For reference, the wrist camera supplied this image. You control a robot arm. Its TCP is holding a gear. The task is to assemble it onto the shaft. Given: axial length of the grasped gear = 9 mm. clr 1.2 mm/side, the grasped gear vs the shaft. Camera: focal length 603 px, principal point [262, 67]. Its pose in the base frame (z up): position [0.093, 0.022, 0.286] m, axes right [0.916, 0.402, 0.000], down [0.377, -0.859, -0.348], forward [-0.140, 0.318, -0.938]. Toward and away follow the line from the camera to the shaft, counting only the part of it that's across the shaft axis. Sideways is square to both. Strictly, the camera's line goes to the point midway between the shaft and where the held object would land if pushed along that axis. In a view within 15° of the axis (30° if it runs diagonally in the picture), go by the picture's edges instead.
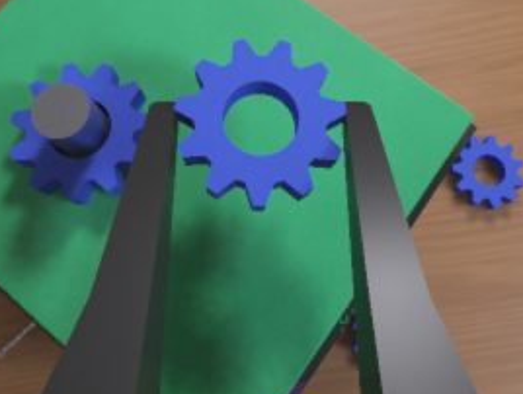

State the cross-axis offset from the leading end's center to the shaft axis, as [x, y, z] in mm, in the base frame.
[-42.8, -13.5, 0.0]
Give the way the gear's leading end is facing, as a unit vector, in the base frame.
[-0.04, -0.01, -1.00]
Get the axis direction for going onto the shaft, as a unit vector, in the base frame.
[0.00, 0.00, -1.00]
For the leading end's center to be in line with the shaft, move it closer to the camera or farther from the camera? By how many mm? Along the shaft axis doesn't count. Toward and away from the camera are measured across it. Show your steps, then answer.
Leading end at [259, 128], shaft at [60, 110]
Gap along the axis ≈ 2.4 mm
Pushed straight on, it lands at [259, 131]
Its miss has a component of 120.8 px closer to the camera
Scale that way ≈ 4.27 px/mm
Offset = 120.8 / 4.27 = 28.3 mm
Answer: 28.3 mm farther
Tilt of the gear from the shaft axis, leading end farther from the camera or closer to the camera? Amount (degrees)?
2 degrees farther
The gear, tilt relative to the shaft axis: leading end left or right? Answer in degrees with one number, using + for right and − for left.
-2
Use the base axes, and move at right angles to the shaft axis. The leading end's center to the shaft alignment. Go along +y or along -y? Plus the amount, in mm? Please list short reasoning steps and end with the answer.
Move right ≈ -34.8 mm, along [0.55, 0.83, 0.00]
Move farther from the camera ≈ 28.3 mm, along [-0.83, 0.55, 0.00]
y: -34.8 × 0.83 + 28.3 × 0.55 = -13.3 mm
Answer: 13.3 mm -y
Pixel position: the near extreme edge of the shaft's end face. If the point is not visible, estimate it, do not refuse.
[73, 134]
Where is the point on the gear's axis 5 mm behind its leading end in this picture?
[260, 122]
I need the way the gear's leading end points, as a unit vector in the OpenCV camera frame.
[-0.04, 0.34, 0.94]
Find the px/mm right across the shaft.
4.7
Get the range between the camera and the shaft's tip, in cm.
14.3 cm
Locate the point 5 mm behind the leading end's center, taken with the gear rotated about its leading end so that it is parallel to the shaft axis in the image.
[258, 122]
